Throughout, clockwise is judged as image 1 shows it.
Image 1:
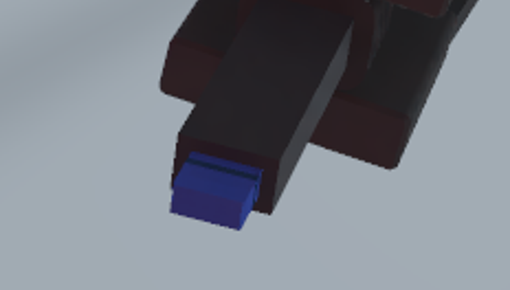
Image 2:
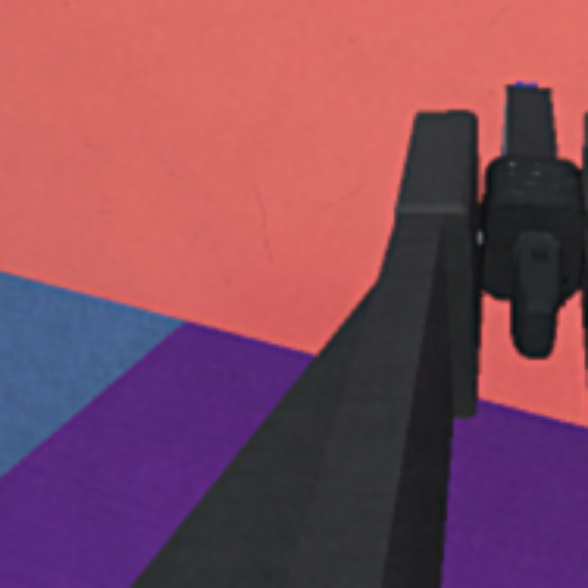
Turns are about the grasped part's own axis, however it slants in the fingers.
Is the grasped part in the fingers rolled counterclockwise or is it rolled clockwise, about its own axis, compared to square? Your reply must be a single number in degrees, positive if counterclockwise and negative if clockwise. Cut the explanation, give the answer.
+5
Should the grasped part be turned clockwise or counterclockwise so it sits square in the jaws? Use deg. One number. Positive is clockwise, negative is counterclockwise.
+5
